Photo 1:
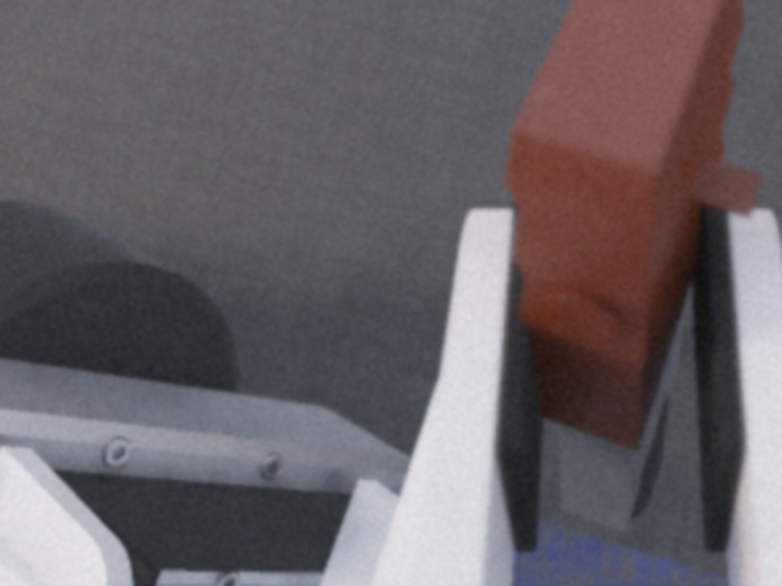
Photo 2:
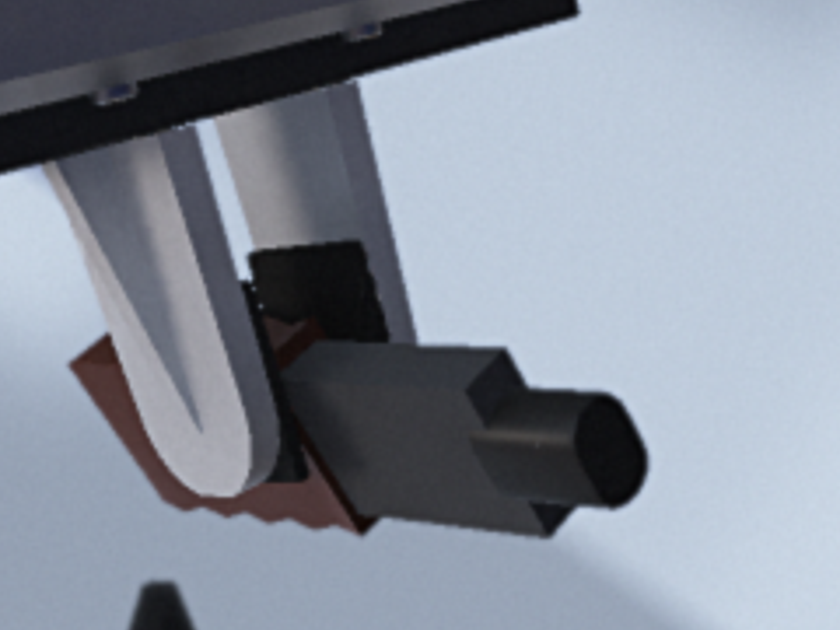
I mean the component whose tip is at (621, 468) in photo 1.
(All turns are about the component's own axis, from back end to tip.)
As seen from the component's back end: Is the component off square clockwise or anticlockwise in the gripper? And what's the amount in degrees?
Clockwise, 19°
